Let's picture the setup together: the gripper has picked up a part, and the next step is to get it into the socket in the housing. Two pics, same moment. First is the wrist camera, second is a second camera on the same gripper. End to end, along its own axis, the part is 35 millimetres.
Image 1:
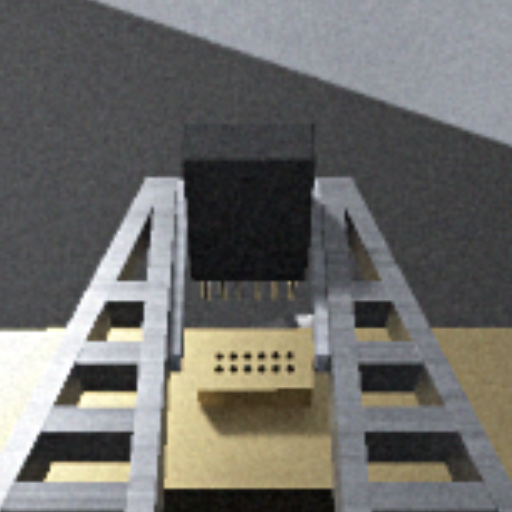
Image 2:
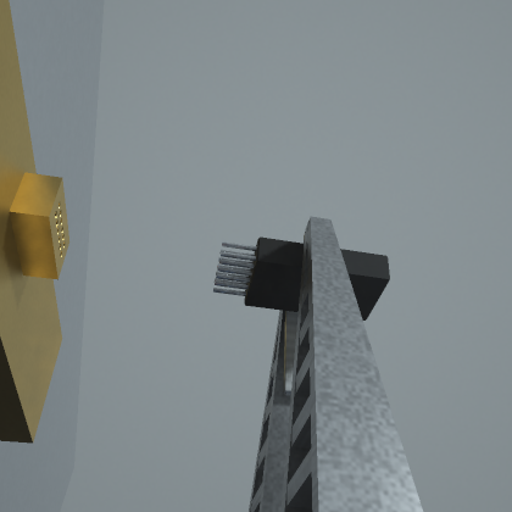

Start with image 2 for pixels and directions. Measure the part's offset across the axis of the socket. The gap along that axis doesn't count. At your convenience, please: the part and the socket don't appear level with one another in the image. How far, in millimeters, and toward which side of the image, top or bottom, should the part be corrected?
Toward the top, 3.5 mm
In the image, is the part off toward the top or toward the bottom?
Bottom
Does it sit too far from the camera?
No.
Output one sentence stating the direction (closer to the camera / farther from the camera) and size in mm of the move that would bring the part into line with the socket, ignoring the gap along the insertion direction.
Move it 3.5 mm farther from the camera.
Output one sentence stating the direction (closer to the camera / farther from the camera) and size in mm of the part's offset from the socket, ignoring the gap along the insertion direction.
The part is 3.5 mm closer to the camera.
